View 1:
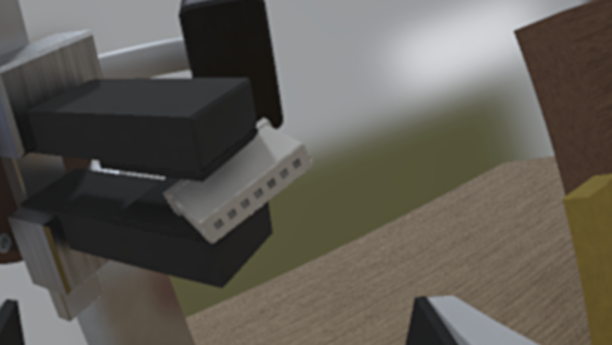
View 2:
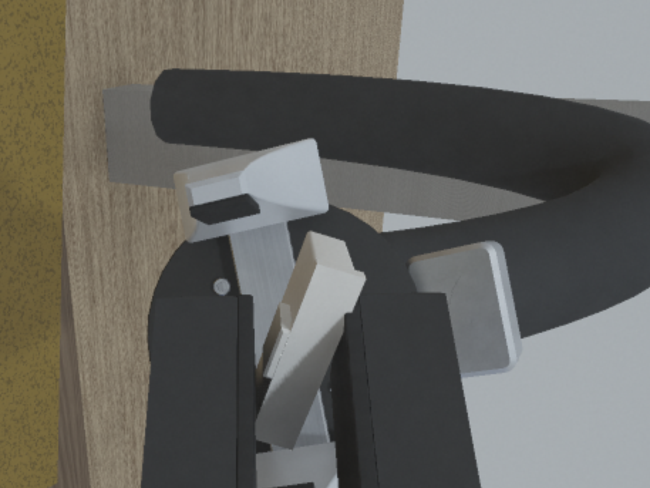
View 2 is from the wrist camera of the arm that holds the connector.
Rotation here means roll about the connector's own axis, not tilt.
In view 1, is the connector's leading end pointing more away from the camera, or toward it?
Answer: Toward
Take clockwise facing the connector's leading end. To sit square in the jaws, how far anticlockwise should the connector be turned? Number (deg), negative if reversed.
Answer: -19
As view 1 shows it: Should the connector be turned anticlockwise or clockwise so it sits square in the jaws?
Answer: Clockwise
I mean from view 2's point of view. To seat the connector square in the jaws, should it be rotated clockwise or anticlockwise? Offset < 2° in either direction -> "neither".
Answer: Anticlockwise
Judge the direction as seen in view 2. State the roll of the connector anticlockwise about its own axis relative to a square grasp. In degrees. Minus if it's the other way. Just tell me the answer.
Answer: -19
